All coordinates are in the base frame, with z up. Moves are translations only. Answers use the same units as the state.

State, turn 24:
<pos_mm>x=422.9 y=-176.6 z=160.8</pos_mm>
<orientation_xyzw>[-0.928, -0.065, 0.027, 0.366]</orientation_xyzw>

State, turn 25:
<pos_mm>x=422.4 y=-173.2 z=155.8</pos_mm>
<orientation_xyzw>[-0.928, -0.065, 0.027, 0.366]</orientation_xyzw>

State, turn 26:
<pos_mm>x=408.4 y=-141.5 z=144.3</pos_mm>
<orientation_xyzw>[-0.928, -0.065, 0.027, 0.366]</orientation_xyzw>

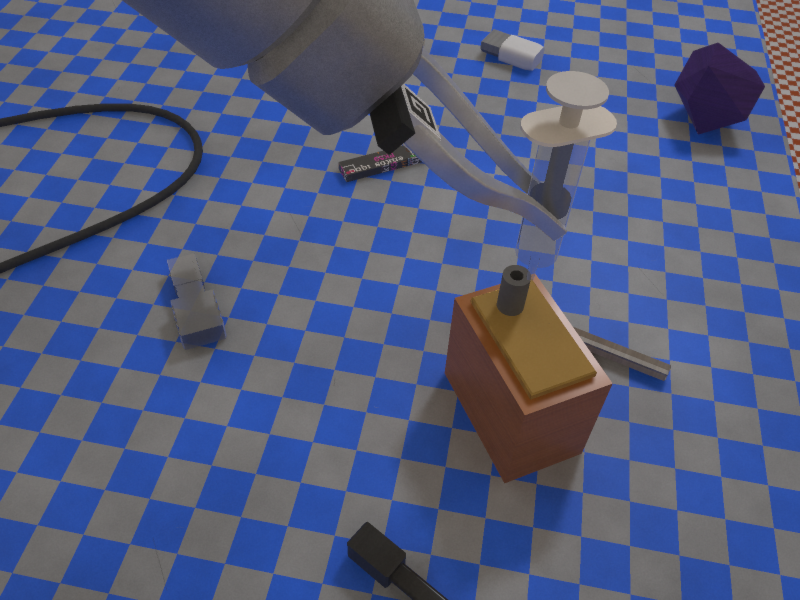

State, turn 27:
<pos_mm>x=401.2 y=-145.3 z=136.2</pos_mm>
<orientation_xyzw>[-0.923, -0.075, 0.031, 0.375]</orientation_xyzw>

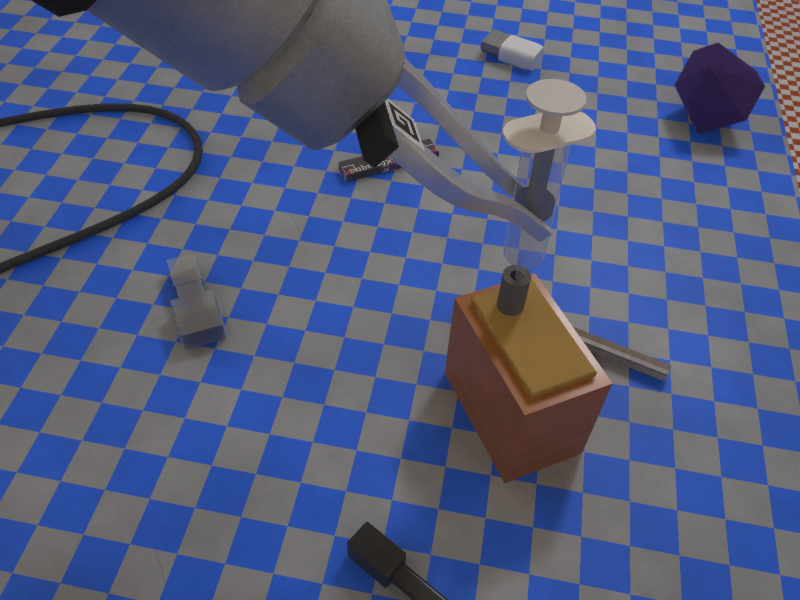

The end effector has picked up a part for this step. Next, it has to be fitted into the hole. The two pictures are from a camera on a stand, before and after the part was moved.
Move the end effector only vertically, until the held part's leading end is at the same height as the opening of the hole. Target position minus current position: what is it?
x=0.0 y=0.0 z=-1.5
